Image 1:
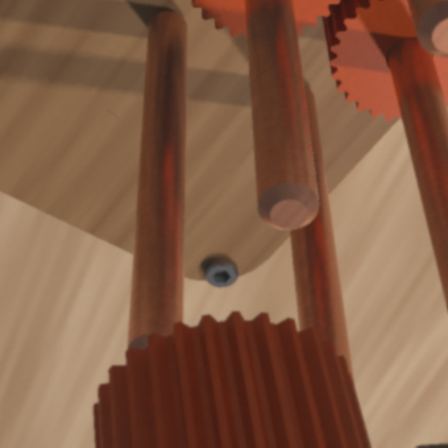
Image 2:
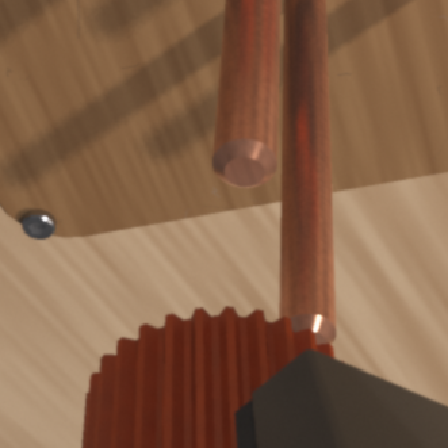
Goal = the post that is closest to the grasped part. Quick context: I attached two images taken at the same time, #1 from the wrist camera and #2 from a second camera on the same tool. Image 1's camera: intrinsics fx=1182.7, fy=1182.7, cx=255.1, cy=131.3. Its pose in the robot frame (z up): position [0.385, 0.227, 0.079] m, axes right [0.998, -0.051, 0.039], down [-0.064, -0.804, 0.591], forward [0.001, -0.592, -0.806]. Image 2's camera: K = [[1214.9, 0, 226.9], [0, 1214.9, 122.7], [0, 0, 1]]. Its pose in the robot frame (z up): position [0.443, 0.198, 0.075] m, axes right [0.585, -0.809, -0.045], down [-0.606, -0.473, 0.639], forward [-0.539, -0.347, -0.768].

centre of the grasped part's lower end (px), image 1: (224, 404)
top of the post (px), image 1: (289, 214)
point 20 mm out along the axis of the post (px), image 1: (305, 390)
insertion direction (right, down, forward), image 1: [-0.04, -0.59, 0.81]
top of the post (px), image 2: (244, 172)
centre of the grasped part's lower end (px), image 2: (219, 403)
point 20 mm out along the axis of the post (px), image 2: (234, 364)
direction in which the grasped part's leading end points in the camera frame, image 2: [-0.03, -0.58, 0.82]
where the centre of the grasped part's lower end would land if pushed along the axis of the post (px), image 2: (230, 230)
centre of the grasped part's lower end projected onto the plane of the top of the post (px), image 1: (220, 245)
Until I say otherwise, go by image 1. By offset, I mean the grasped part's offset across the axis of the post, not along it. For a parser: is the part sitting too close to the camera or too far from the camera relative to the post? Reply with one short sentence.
It is too far from the camera.
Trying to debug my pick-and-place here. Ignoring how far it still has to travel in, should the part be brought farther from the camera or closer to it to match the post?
Closer
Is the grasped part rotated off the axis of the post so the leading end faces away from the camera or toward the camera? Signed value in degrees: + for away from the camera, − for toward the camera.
-0.8
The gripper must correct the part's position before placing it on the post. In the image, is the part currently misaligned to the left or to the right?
To the left
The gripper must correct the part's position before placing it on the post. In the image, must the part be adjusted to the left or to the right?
To the right
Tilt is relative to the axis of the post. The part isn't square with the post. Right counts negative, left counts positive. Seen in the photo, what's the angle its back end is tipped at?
-6.1°
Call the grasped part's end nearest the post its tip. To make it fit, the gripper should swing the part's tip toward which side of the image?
Right
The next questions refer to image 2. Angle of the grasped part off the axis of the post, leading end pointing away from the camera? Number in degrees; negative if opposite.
4.6
